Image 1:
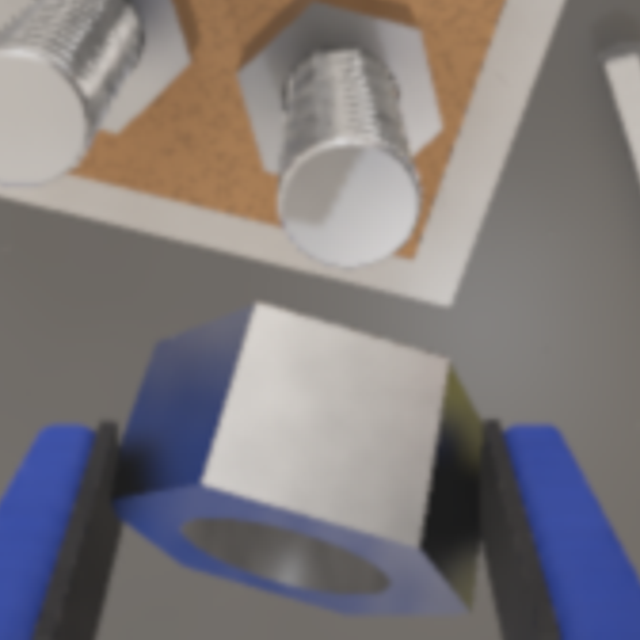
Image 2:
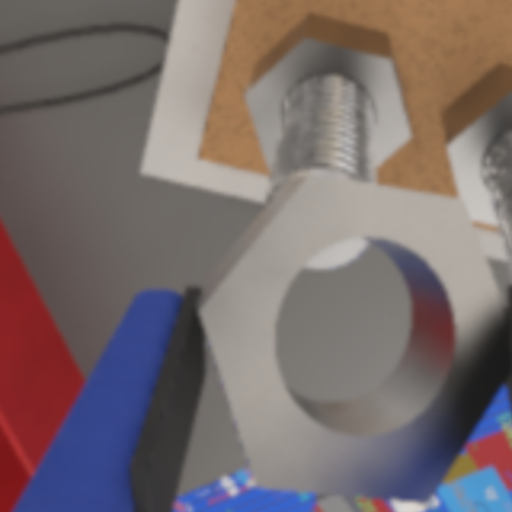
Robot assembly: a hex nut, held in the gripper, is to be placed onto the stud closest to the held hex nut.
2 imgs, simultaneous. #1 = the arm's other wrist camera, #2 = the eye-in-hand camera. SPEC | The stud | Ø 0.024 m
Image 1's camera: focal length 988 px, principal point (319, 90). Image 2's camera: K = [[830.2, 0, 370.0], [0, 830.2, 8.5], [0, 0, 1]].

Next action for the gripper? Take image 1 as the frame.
Tilt the hex nut's rear end 15° right and 31° to the near side, pivoting on its leading end. Move the hex nut 4.9 mm right and 7.1 mm to the near side. Then guide it straight on.
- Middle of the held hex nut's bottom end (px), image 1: (324, 389)
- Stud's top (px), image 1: (349, 206)
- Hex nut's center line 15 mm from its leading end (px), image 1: (296, 510)
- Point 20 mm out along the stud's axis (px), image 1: (355, 268)
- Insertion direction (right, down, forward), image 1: [-0.01, -0.33, 0.94]
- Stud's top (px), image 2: (319, 222)
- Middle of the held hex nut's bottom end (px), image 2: (335, 316)
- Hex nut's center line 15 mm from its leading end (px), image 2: (358, 328)
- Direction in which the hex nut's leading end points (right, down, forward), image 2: [-0.24, 0.23, 0.94]
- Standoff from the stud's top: 37.8 mm
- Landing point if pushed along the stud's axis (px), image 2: (341, 189)
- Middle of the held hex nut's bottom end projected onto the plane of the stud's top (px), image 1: (321, 247)
